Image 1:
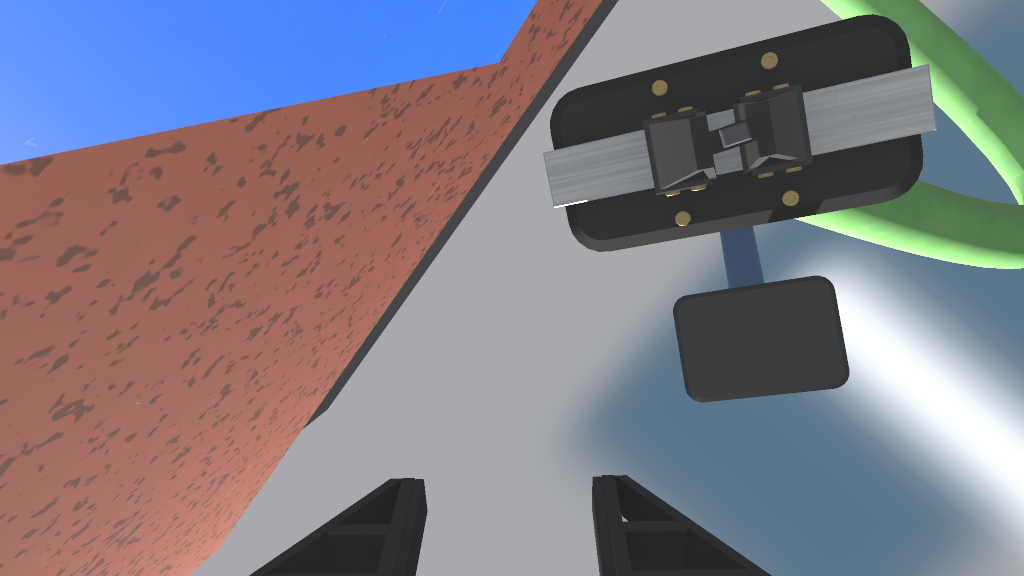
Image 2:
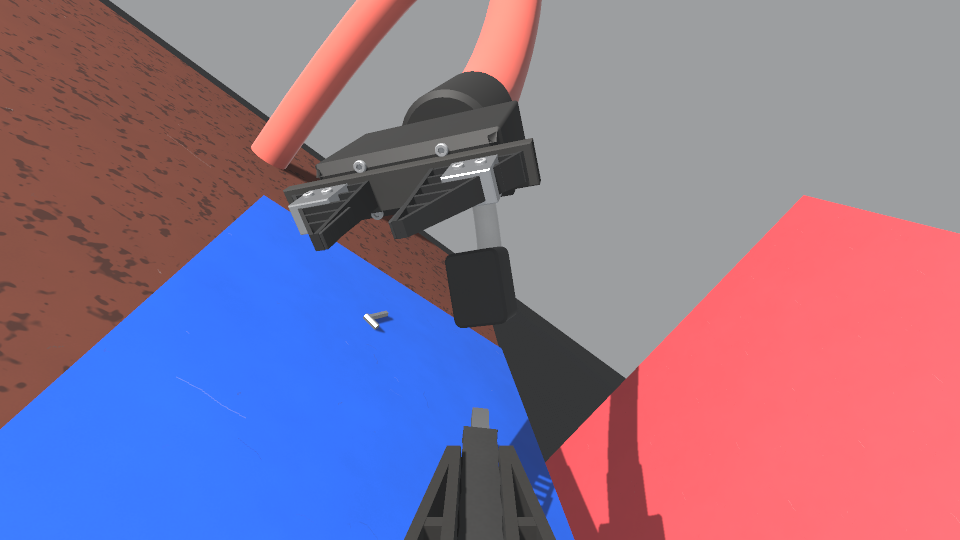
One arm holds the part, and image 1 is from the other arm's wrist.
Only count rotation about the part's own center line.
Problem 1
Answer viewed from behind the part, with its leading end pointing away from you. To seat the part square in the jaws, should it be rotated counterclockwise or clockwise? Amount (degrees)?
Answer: Counterclockwise, 7°
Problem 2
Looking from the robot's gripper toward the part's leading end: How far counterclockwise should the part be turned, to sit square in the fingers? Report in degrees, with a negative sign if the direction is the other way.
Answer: 7
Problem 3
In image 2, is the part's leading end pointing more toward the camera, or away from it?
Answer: Away
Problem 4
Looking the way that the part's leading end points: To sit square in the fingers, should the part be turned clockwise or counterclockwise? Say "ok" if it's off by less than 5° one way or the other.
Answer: Counterclockwise
